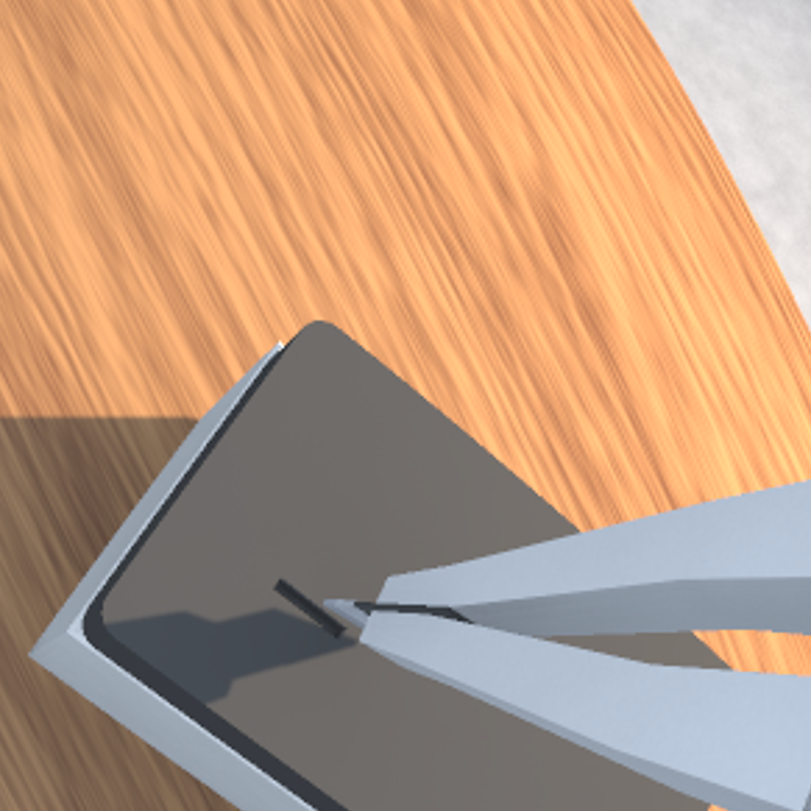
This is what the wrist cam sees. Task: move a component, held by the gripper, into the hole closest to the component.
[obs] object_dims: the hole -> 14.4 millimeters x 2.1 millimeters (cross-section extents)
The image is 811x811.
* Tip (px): (354, 620)
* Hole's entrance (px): (309, 608)
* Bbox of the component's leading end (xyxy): [322, 599, 385, 641]
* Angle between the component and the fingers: 0.0°
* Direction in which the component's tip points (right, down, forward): [-0.38, -0.04, 0.93]
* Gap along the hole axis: 4 mm
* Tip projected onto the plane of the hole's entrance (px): (345, 622)
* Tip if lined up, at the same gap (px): (317, 606)

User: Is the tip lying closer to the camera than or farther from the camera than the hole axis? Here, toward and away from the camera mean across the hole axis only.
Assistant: Farther

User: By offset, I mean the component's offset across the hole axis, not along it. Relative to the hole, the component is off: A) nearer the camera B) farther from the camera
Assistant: B

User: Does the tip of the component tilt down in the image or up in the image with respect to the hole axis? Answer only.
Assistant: Up

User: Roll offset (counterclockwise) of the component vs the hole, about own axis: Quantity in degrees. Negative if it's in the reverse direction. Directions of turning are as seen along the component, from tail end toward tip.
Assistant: +9.6

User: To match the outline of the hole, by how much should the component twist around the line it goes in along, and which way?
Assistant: Clockwise, 9.6°.

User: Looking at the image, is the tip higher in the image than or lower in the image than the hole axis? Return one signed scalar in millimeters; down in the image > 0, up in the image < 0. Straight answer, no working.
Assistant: +4

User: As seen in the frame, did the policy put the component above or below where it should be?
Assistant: Below

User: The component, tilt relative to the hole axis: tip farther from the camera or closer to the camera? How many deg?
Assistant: Closer, 4.8°
